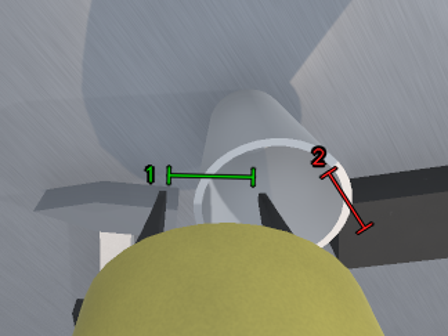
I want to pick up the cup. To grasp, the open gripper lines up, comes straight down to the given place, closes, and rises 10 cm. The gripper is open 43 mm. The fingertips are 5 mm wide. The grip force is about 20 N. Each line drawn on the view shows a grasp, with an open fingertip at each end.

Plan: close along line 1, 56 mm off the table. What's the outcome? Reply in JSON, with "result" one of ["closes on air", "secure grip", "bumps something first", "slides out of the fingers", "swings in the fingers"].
{"result": "secure grip"}
